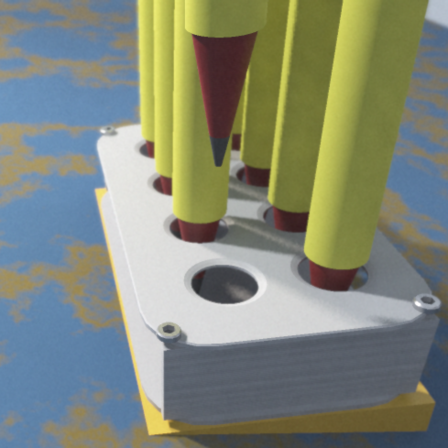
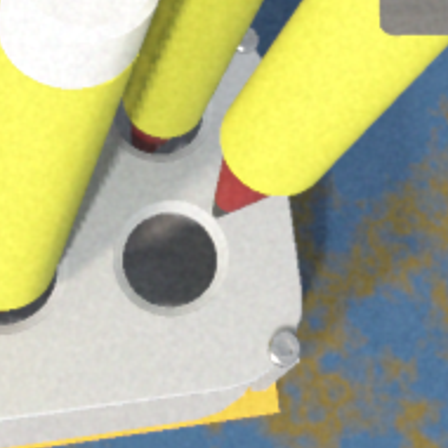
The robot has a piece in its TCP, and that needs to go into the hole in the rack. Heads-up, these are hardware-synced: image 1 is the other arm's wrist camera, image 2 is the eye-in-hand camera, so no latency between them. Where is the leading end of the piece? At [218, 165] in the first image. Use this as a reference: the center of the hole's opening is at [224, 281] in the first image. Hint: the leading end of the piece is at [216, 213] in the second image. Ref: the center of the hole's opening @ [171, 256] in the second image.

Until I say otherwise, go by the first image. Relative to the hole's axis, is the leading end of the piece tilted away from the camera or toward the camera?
Away
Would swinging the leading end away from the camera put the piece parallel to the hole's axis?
No
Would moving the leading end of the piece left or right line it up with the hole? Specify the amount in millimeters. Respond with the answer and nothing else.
3.5 mm right
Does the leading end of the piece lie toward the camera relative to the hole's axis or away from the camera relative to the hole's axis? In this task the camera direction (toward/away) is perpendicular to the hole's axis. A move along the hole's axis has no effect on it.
Toward
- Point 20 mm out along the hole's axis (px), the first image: [229, 217]
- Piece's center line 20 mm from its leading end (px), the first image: [222, 84]
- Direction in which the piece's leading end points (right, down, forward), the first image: [0.10, 0.79, 0.61]
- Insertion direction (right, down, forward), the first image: [0.08, 0.81, 0.58]
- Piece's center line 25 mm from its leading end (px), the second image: [260, 159]
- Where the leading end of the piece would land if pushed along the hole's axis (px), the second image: [174, 276]
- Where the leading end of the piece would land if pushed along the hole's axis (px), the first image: [211, 283]
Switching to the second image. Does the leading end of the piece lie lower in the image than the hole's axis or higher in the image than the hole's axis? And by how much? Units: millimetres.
3.6 mm lower
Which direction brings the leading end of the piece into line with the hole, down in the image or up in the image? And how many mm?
3.6 mm up
